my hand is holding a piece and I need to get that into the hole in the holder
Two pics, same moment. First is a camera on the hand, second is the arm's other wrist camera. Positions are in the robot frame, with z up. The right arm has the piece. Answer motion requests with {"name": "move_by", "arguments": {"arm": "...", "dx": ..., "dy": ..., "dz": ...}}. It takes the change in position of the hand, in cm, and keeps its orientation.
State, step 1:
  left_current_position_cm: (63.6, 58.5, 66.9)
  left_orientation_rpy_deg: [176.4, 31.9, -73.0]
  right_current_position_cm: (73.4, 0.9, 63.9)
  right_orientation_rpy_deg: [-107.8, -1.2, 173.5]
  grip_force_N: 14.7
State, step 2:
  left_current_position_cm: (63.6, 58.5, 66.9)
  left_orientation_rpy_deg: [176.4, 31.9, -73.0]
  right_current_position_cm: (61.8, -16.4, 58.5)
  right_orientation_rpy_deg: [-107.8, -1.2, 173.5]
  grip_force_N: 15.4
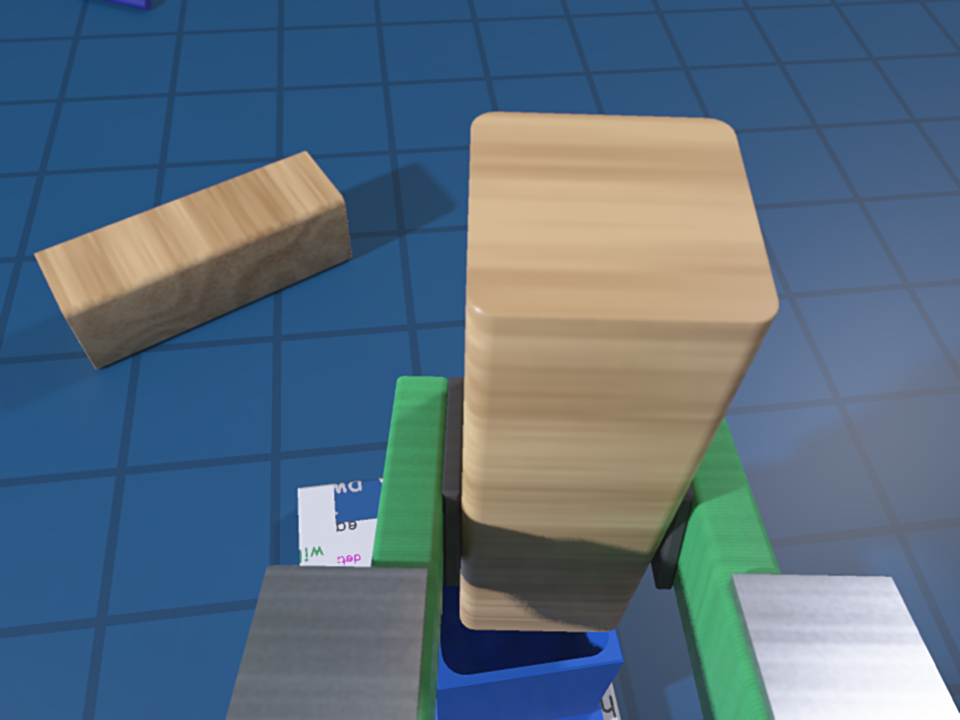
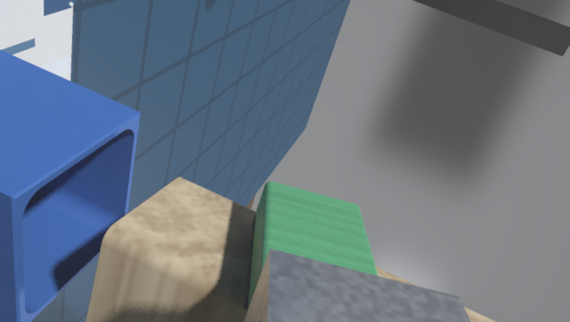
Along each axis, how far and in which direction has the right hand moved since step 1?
(-11.6, -17.3, -5.4)
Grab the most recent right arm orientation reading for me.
[-107.8, -1.2, 173.5]
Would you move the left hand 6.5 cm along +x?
{"name": "move_by", "arguments": {"arm": "left", "dx": 6.5, "dy": 0.0, "dz": 0.0}}
